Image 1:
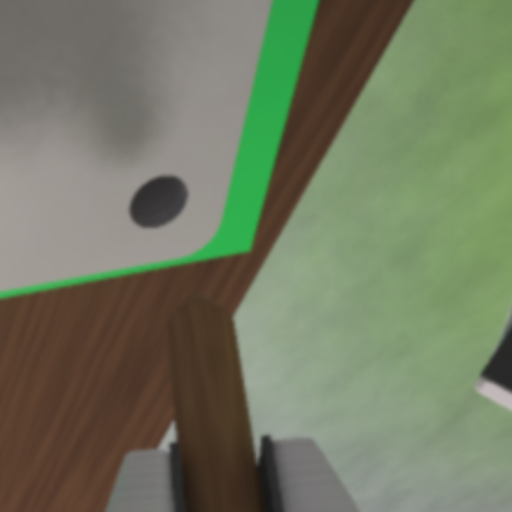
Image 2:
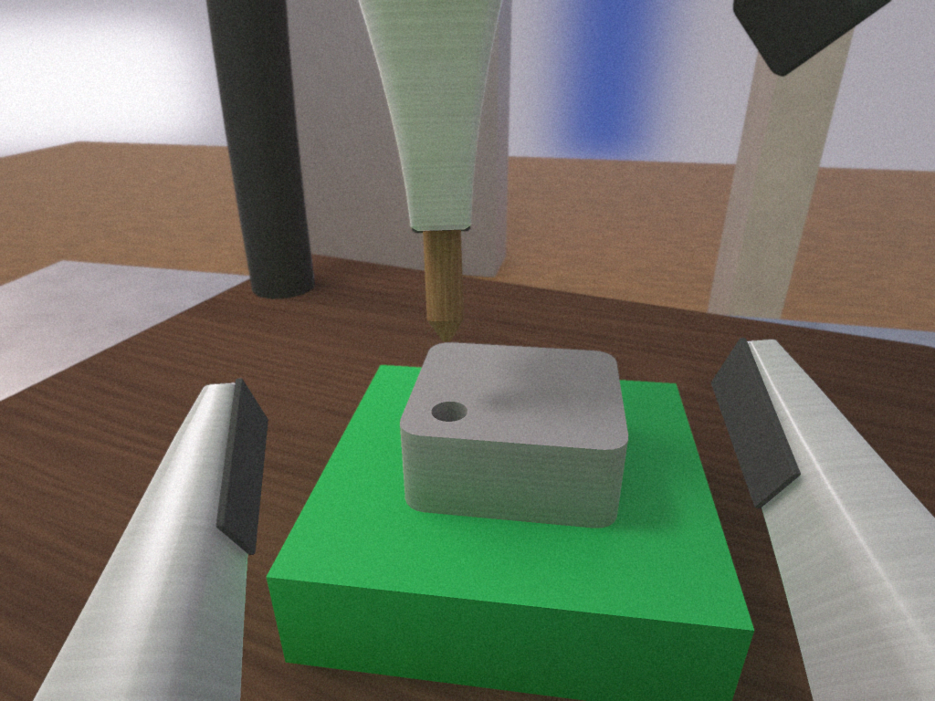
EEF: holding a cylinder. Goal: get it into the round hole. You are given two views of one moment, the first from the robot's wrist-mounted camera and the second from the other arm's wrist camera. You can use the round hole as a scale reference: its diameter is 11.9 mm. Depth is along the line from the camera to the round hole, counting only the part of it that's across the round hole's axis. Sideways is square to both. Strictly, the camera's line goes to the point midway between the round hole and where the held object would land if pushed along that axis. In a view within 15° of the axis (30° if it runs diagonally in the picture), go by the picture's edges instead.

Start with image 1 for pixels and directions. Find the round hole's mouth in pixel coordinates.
(159, 202)
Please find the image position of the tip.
(195, 296)
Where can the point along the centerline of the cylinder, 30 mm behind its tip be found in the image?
(215, 445)
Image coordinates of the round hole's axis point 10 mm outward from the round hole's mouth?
(181, 236)
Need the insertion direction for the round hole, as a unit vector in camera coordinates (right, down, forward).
[-0.41, -0.75, 0.51]
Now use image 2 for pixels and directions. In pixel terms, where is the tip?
(446, 341)
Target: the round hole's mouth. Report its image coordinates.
(449, 411)
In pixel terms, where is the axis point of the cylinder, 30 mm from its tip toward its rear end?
(442, 244)
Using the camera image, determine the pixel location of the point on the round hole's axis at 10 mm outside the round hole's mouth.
(448, 385)
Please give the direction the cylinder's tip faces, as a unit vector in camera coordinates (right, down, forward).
[0.04, 0.99, 0.15]
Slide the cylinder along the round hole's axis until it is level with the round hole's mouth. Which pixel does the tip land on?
(448, 405)
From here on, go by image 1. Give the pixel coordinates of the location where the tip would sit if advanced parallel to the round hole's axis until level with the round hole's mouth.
(141, 209)
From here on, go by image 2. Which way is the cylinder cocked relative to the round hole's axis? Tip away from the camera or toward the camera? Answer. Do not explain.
Toward
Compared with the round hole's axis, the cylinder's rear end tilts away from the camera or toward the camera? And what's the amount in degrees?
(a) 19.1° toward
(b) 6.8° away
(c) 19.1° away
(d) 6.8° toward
c
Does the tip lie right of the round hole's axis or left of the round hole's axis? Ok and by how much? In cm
0.0 cm
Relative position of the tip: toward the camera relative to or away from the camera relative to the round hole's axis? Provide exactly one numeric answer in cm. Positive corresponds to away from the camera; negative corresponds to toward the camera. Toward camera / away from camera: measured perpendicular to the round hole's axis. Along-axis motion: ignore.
0.3
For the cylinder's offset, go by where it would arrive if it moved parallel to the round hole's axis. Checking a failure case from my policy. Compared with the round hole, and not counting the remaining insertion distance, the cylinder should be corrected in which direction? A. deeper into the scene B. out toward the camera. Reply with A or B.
B
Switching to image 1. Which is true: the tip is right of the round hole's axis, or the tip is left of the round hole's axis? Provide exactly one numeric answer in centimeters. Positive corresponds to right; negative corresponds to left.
-0.3
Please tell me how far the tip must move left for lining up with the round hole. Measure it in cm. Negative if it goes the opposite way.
-0.3
